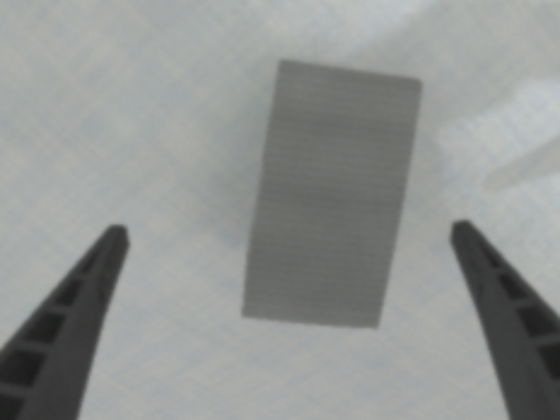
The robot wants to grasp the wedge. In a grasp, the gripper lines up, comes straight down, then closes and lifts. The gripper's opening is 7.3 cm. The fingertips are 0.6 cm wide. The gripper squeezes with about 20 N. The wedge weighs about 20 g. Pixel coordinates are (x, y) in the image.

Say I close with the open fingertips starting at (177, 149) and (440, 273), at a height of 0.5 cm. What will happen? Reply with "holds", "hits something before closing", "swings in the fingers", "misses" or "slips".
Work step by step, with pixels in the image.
Way in: clear.
The fingers overlap it by 1.4 cm from their tips.
Width at the pads: 3.5 cm
Once gripped, the pads press on it about 20° from head-on.
Weight: about 20 g
Center of mass: (323, 218), 0.3 cm horizontally from the middle of where it's gripped
The pads can hold that.
Answer: holds
